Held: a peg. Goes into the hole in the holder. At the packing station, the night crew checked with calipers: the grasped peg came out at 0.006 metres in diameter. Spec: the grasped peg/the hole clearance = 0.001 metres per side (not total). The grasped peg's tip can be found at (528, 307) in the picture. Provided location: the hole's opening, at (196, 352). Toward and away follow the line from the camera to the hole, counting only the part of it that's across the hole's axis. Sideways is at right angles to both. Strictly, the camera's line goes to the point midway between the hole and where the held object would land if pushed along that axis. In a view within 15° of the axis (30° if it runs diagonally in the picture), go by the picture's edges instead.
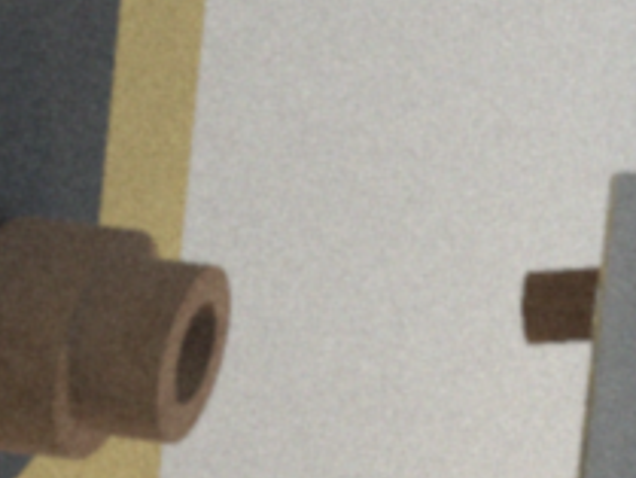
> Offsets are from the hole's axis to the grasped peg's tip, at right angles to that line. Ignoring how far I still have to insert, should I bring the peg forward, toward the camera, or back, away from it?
I should bring it forward.
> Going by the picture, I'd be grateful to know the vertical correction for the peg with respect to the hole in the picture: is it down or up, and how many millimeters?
Down, 7 mm
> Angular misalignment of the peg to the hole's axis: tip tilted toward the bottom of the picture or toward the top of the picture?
Down
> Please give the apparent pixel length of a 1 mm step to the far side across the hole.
4.3
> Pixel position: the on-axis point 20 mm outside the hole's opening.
(431, 383)
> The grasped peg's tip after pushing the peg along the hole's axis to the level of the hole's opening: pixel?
(237, 271)
